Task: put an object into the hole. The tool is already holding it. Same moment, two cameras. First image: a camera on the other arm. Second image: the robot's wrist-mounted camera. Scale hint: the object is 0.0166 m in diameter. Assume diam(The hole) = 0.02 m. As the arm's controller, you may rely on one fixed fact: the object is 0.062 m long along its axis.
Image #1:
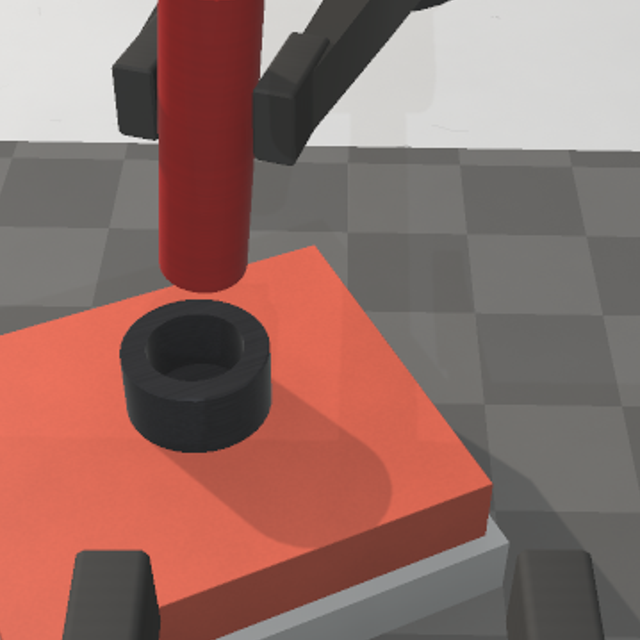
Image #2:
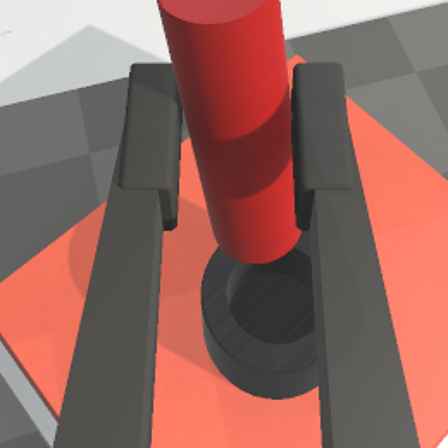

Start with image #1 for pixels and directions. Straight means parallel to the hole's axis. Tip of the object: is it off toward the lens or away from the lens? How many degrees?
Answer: Away from the lens, 5.6°
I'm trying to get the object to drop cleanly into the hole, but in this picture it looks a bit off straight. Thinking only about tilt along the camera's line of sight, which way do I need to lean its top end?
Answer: Away from the camera
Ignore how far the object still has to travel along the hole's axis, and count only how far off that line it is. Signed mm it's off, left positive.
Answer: -2.9 mm
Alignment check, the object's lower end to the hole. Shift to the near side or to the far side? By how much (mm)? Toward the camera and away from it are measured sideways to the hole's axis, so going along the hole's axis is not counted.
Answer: 4.1 mm to the far side
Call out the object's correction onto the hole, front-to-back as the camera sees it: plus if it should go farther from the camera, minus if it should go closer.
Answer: +4.1 mm
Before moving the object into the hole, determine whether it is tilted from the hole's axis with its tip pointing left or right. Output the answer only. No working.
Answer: left
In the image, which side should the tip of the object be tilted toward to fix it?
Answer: Right
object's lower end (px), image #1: (203, 261)
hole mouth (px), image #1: (195, 346)
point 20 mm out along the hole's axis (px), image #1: (188, 270)
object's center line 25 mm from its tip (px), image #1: (206, 158)
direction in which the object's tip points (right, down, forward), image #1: [-0.10, 0.66, 0.75]
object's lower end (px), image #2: (257, 220)
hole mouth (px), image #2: (277, 292)
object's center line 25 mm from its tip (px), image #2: (243, 140)
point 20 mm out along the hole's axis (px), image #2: (280, 247)
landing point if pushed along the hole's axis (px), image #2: (255, 279)
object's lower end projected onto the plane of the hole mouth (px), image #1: (210, 359)
